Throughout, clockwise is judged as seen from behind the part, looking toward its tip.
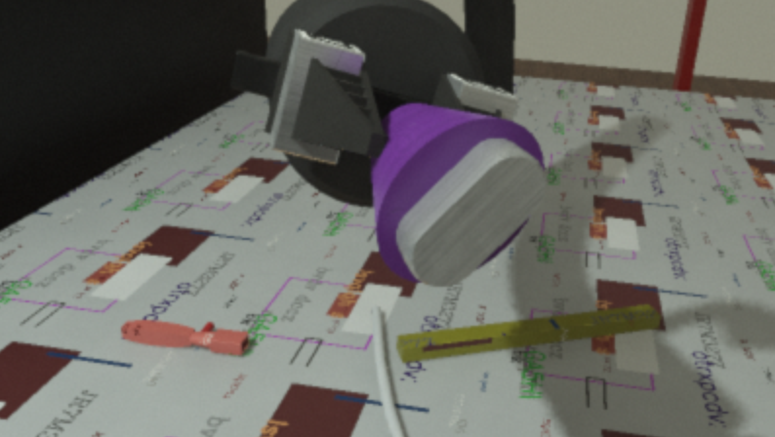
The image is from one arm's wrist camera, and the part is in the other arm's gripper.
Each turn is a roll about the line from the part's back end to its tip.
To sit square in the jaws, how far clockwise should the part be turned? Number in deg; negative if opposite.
30

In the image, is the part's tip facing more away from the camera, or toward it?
toward
